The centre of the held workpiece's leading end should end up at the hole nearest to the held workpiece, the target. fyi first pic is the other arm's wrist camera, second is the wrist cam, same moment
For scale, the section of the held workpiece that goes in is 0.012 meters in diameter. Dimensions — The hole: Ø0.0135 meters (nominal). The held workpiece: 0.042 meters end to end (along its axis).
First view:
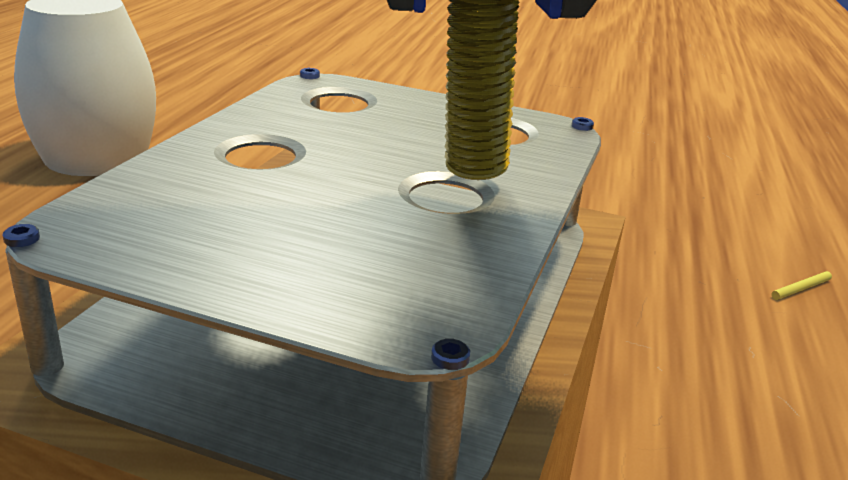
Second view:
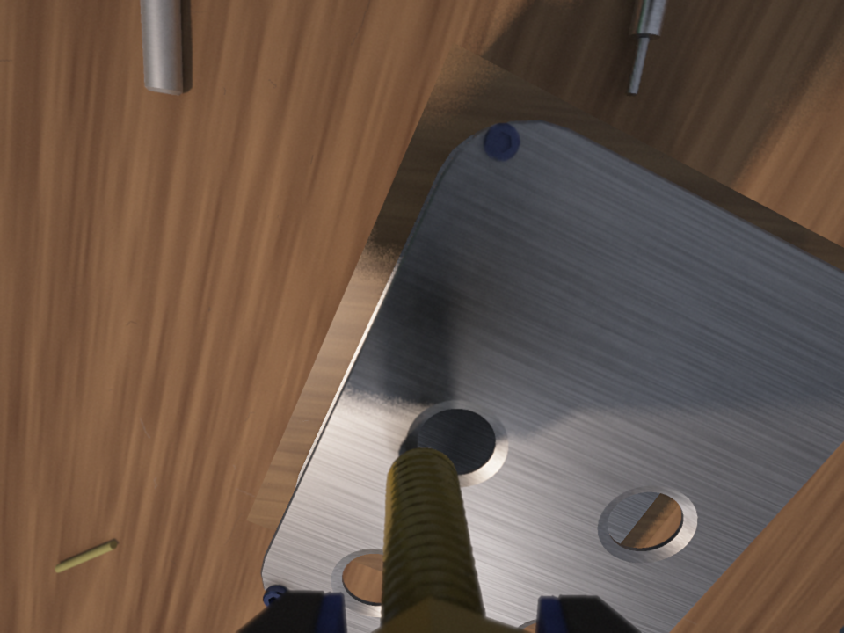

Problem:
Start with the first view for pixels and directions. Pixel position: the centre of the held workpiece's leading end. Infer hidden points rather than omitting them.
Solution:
(476, 165)

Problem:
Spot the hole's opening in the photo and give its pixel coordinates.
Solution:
(446, 191)

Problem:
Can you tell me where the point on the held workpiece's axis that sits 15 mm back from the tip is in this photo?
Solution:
(479, 88)

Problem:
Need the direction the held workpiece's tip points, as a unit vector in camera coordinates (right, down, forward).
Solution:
[0.00, 0.83, 0.56]

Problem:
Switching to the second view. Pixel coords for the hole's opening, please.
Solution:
(456, 445)

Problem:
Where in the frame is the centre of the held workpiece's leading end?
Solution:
(422, 477)

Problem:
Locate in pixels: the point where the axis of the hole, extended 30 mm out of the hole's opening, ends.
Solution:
(466, 611)

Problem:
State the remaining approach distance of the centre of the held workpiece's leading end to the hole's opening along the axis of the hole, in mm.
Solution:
3.6 mm

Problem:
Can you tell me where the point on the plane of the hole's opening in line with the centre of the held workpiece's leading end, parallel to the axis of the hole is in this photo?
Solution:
(422, 463)

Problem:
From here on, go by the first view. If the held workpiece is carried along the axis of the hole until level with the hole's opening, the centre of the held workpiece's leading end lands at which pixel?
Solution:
(475, 183)

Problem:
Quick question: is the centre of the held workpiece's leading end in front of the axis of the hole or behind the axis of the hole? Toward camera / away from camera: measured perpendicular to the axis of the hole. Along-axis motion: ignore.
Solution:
Behind

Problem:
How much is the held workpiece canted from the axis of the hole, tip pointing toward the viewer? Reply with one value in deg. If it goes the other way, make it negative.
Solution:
-5.8

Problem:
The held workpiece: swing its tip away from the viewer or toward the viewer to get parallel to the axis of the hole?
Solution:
Toward

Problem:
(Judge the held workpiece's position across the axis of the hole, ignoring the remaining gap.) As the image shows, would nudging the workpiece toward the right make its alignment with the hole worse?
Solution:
Yes

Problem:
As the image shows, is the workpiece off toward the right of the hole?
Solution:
Yes

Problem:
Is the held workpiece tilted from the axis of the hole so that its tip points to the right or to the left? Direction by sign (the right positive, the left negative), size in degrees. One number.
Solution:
+3.6
